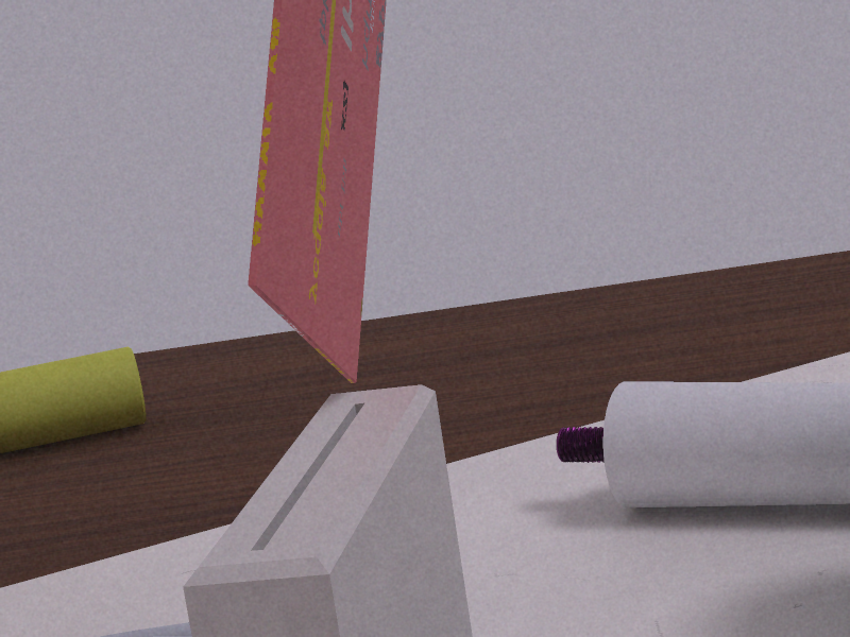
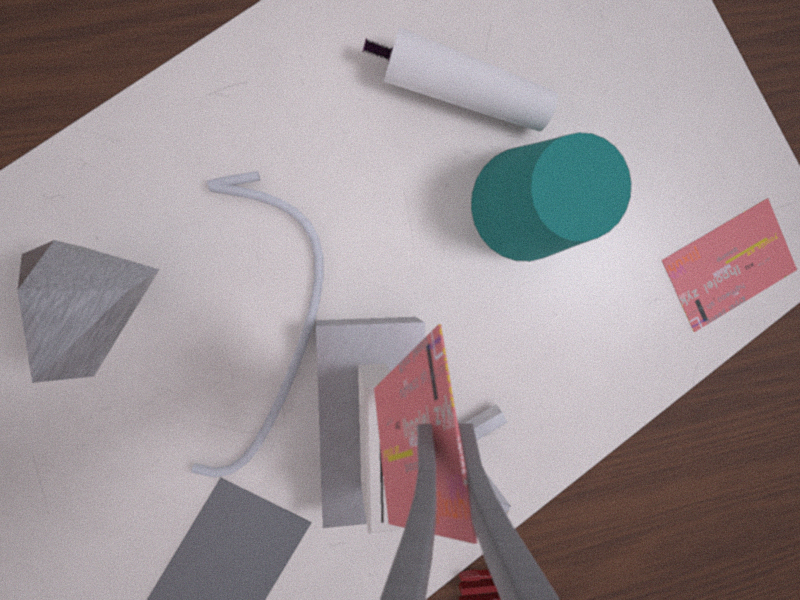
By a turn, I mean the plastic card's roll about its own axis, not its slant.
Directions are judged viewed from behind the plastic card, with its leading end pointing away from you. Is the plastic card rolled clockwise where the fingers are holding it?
no

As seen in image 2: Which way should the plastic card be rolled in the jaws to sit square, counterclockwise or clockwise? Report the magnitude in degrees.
clockwise, 7 deg

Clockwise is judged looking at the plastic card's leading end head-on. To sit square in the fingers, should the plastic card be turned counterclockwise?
yes

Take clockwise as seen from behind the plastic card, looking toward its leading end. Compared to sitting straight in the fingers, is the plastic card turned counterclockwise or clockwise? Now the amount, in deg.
counterclockwise, 7 deg
